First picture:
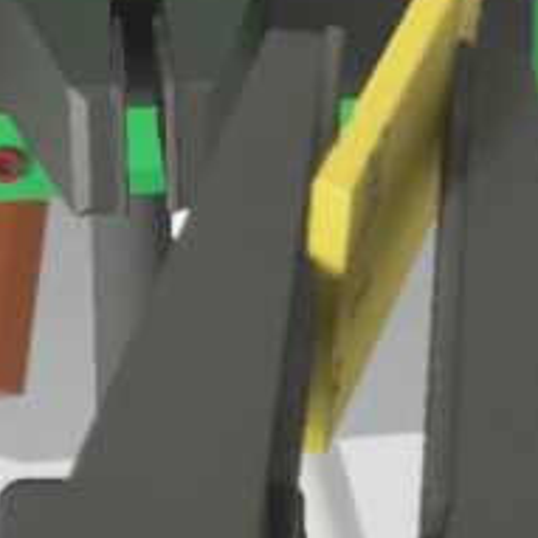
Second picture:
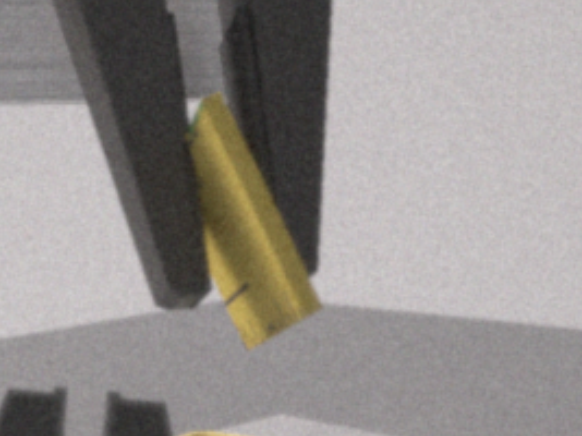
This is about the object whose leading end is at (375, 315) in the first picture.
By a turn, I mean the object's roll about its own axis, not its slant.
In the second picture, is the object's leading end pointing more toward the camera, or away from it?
toward
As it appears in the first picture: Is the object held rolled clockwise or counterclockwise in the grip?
clockwise
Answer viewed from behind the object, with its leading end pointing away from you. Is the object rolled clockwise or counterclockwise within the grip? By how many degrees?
clockwise, 18 degrees
